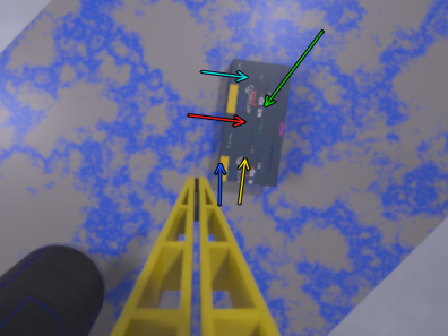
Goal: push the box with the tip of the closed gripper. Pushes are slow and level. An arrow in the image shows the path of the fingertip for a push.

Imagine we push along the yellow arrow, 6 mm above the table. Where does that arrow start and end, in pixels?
From [239, 203] to [245, 159]

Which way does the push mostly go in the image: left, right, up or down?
up

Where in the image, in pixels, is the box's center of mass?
[252, 123]

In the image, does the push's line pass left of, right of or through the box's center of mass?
Through it

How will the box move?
It slides along with almost no turn.
